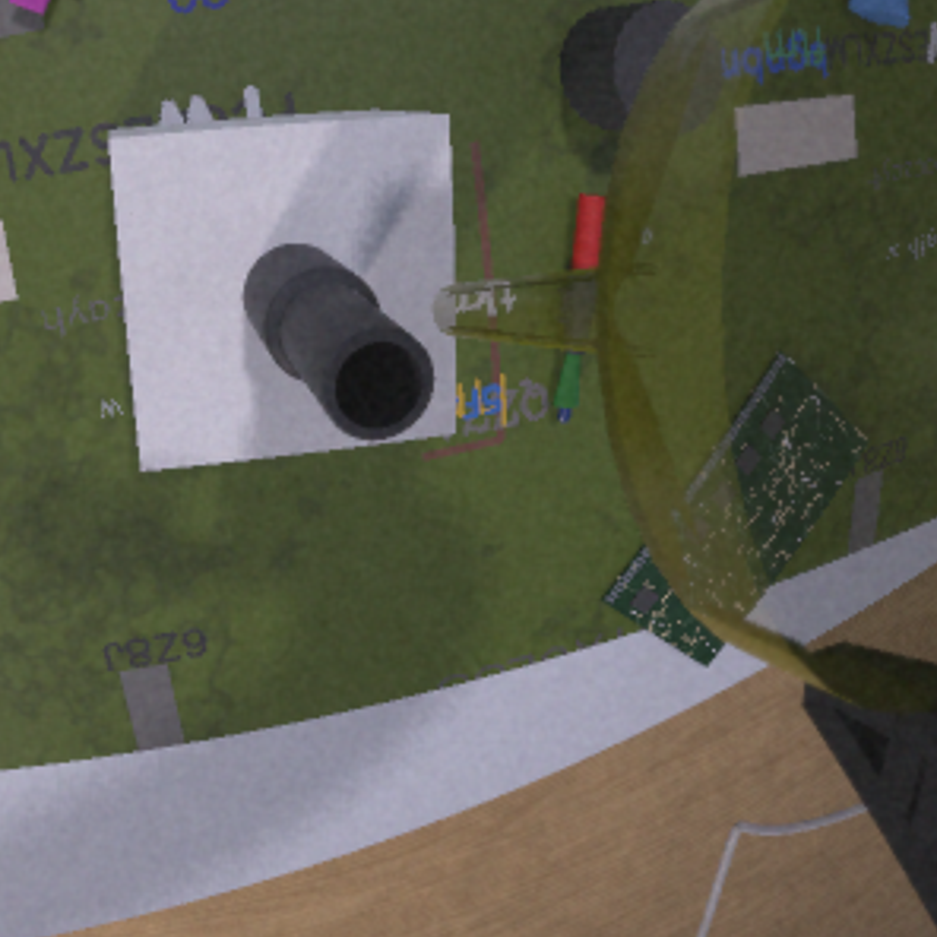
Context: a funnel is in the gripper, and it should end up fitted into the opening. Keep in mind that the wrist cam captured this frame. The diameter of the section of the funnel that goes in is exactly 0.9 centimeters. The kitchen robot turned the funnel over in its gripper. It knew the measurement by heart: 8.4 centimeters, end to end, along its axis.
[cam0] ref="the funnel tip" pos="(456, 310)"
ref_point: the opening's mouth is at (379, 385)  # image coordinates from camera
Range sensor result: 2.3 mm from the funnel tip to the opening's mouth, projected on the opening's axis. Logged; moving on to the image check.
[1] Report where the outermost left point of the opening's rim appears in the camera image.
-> (335, 387)

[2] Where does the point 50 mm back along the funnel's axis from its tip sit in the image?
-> (683, 310)

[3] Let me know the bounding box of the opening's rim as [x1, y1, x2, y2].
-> [335, 341, 422, 428]

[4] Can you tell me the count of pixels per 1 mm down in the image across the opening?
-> 7.0

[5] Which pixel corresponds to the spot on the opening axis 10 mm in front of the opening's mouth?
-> (400, 408)

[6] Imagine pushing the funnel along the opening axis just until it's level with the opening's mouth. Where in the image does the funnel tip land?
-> (450, 306)

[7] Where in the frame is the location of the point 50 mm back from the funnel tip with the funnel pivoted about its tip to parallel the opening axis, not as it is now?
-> (648, 434)

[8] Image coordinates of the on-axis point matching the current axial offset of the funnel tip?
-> (383, 390)

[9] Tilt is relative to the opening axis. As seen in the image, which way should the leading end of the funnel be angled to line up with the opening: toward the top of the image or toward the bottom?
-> top

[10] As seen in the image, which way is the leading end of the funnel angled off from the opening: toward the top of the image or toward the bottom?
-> bottom

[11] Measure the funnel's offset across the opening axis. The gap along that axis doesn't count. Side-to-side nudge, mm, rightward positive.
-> -9.8 mm

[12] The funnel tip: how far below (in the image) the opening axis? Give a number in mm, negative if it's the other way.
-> -10.9

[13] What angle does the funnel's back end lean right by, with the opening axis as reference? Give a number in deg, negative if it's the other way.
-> 4

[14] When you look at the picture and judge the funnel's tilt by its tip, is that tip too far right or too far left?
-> The tip is too far left.
